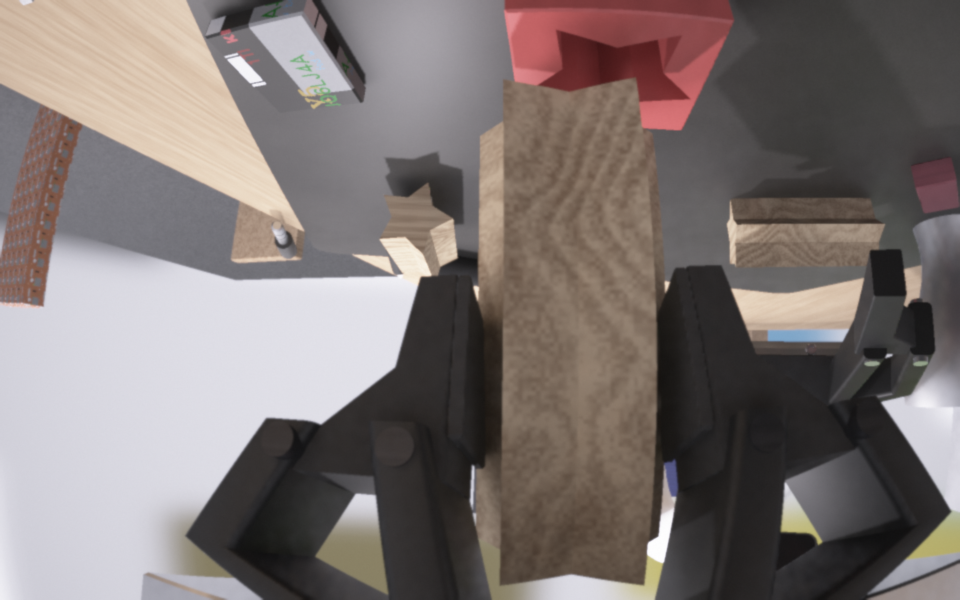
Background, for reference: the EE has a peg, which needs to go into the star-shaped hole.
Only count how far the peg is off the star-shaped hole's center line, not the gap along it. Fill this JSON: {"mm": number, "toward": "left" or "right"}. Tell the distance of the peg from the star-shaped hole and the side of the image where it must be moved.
{"mm": 7.8, "toward": "right"}
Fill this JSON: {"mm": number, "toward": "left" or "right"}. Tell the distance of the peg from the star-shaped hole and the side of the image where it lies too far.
{"mm": 7.8, "toward": "left"}
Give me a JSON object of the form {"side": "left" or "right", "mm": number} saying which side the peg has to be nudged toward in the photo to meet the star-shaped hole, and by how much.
{"side": "right", "mm": 7.8}
